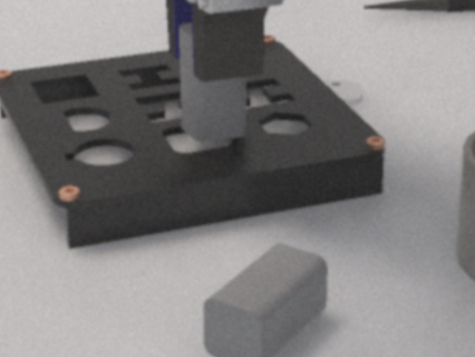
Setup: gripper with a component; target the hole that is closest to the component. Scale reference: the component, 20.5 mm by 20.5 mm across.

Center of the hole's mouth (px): [197, 136]
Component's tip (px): [214, 130]
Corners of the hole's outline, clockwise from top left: [159, 129], [215, 120], [235, 144], [177, 153]
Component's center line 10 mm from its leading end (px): [213, 104]
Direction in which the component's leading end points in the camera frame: [0.01, 0.94, 0.34]
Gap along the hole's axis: 1.1 mm
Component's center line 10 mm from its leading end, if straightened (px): [213, 105]
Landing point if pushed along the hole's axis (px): [214, 132]
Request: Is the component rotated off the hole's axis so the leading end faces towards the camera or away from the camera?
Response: Towards
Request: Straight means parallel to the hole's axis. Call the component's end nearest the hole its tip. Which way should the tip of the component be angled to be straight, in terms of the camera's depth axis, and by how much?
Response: Away from the camera, 5°
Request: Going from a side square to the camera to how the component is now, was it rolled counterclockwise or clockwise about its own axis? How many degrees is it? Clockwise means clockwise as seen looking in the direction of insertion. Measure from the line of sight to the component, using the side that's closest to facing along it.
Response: 19° counterclockwise
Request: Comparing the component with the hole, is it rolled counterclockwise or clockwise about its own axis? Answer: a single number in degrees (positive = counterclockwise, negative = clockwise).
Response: 0
